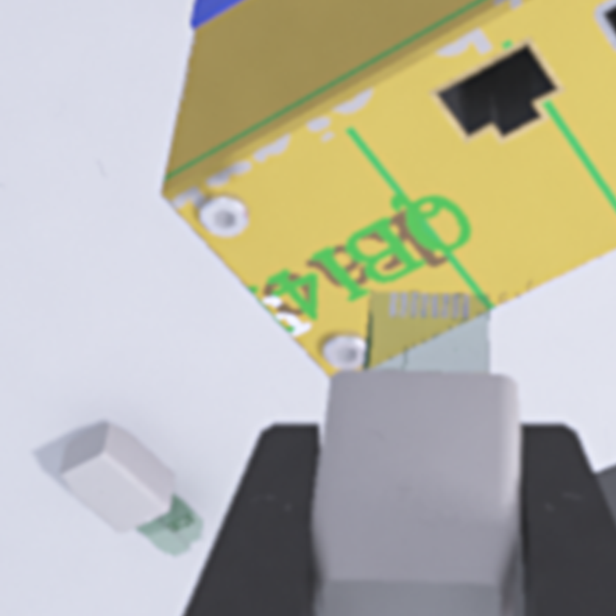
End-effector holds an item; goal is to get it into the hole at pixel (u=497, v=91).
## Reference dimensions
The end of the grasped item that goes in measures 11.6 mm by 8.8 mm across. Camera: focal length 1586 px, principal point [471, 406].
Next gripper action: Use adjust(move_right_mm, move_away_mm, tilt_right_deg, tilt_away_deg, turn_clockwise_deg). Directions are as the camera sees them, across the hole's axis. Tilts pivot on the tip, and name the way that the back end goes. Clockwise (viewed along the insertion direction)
adjust(7.8, -5.2, 2, 0, -33)
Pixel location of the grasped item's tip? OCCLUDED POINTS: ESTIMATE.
[430, 316]
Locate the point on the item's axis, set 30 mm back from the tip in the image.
[416, 545]
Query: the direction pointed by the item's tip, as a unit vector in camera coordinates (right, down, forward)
[0.02, -0.69, 0.73]
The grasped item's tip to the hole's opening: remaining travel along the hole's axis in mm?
32.3 mm
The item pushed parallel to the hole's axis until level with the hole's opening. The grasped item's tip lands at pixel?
[429, 133]
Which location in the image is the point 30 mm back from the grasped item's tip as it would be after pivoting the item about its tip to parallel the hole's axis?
[432, 544]
